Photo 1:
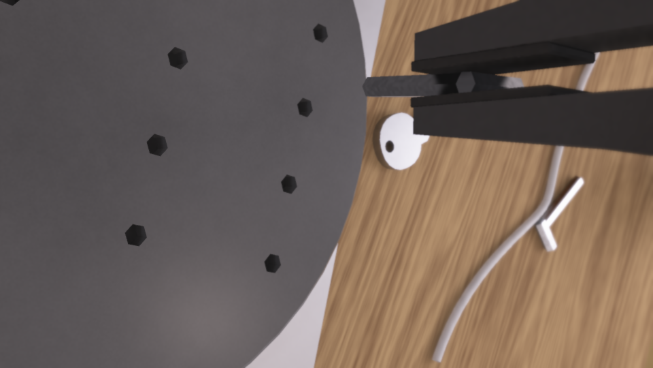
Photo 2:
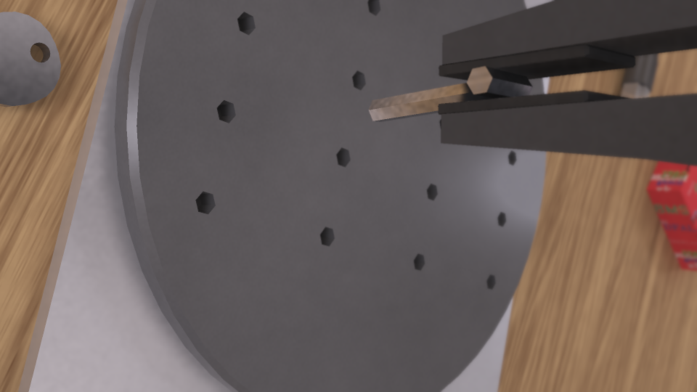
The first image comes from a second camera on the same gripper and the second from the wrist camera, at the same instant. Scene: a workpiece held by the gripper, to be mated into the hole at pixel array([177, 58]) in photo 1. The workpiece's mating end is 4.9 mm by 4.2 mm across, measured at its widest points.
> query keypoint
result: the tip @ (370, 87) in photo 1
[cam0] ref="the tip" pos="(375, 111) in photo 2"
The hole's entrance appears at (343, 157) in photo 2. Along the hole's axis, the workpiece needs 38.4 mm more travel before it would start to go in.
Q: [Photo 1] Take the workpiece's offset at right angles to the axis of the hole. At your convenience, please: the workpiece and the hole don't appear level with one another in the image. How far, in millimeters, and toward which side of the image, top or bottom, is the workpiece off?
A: Toward the bottom, 15.9 mm
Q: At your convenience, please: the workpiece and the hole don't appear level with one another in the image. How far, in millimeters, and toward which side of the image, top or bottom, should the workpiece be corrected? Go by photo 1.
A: Toward the top, 15.9 mm
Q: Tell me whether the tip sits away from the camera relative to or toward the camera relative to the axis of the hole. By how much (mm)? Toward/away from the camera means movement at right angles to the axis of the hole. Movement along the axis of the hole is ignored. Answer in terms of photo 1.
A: Away, 24.8 mm
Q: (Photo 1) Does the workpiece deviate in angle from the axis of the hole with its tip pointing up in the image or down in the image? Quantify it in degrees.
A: Up, 4°
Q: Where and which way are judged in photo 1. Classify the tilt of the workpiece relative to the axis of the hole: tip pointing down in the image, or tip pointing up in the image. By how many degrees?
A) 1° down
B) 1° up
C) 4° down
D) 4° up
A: D
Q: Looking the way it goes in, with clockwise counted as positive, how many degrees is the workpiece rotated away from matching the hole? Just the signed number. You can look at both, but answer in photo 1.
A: -14
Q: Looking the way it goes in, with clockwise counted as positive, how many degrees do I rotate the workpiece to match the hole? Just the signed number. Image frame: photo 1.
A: +14
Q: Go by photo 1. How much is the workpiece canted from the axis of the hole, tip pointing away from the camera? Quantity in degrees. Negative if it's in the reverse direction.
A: 5
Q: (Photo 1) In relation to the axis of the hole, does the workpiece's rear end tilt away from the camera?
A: No
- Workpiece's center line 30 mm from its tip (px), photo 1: (468, 84)
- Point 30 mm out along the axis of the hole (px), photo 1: (241, 38)
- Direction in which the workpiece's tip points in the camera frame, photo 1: [-0.56, -0.10, 0.82]
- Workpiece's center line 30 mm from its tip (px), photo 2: (505, 89)
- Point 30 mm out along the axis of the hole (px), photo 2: (430, 157)
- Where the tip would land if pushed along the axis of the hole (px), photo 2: (260, 118)
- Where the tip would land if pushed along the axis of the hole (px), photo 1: (275, 101)
